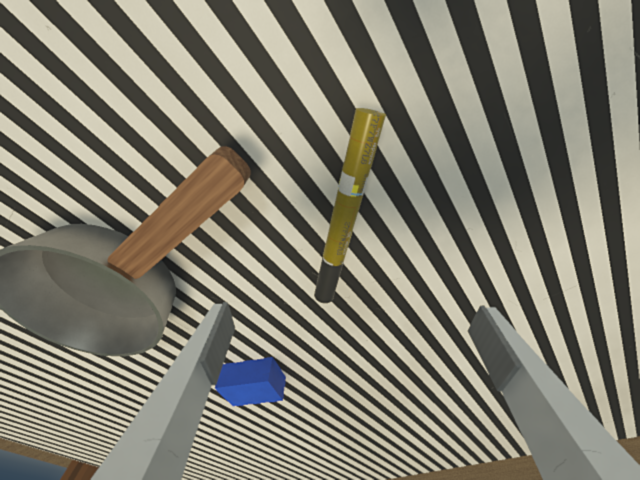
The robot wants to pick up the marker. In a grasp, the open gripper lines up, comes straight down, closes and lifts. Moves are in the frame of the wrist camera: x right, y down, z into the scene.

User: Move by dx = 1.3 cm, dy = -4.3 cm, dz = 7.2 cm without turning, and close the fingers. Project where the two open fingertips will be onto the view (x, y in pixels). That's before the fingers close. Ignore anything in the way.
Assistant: [286, 221] and [430, 222]

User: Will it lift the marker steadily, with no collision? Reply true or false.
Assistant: true

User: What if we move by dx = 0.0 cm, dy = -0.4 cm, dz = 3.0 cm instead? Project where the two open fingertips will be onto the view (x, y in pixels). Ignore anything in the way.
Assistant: [251, 291] and [439, 293]

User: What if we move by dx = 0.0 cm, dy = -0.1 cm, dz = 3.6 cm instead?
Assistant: [253, 295] and [434, 297]
